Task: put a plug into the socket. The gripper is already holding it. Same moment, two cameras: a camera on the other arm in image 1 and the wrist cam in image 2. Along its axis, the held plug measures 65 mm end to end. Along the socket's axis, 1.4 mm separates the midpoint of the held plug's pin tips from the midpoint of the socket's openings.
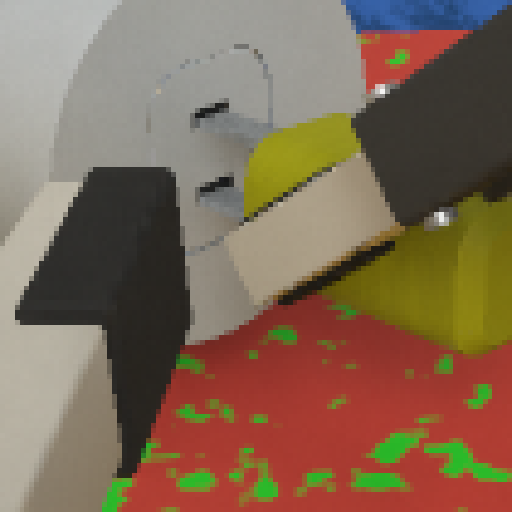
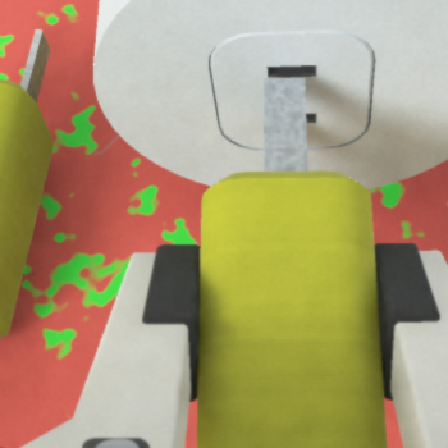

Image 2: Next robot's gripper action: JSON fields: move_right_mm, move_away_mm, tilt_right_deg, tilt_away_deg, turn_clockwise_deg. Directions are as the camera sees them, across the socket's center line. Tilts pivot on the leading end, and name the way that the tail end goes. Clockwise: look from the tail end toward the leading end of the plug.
{"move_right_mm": 1.5, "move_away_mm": -0.1, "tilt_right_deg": -1, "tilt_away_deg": 0, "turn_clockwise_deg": -3}
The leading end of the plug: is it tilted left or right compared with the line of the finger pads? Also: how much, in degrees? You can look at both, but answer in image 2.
0°
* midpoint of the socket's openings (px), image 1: (213, 151)
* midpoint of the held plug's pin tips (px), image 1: (212, 157)
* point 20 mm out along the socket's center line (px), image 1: (302, 185)
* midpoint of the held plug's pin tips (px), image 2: (283, 103)
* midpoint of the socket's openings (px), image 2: (293, 95)
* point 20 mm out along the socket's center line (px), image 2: (294, 204)
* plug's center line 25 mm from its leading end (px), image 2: (286, 241)
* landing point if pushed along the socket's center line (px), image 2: (283, 96)
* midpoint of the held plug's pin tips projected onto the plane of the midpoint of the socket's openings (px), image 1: (206, 154)
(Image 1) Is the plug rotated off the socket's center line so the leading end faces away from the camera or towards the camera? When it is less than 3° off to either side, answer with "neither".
neither
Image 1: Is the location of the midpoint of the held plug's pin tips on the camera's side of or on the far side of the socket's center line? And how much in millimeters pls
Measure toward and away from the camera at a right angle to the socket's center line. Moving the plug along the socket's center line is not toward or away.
1.3 mm to the camera's side
